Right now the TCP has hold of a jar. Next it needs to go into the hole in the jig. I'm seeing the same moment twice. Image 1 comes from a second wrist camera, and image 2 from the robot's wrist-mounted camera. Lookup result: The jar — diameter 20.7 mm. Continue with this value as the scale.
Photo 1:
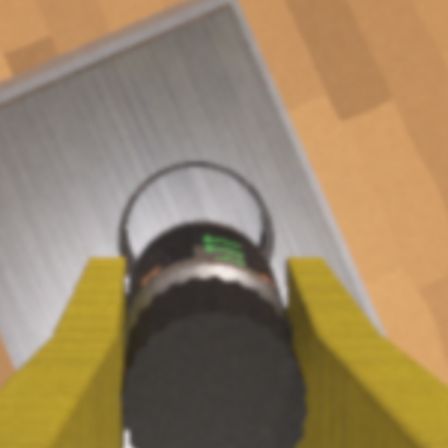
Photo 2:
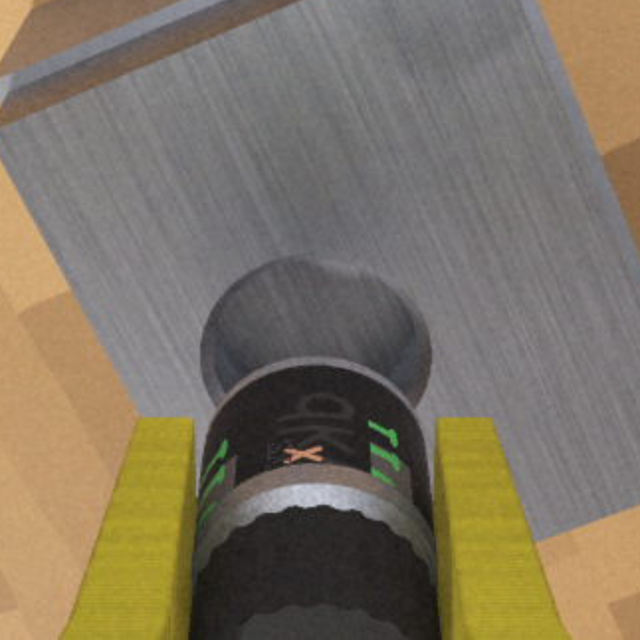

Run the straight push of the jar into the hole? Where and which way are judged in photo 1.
No. Shift the jar 1.7 mm to the near side. Then guide it straight in.
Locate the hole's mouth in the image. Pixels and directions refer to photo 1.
(196, 239)
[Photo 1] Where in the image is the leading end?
(201, 290)
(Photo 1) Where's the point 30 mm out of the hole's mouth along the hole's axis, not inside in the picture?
(203, 306)
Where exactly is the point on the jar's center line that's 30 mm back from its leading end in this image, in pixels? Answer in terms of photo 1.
(211, 380)
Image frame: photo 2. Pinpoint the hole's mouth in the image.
(315, 358)
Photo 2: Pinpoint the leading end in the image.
(314, 442)
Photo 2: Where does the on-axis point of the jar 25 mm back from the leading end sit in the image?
(314, 615)
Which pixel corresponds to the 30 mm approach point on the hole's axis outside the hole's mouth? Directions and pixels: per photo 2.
(316, 529)
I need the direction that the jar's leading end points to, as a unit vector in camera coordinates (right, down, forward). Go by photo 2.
[0.00, -0.35, 0.94]
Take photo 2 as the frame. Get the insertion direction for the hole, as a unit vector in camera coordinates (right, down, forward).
[0.00, -0.35, 0.94]
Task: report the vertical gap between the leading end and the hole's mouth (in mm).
18.7 mm
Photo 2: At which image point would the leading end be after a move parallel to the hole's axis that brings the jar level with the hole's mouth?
(314, 344)
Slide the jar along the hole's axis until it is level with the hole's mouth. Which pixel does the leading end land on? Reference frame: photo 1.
(196, 250)
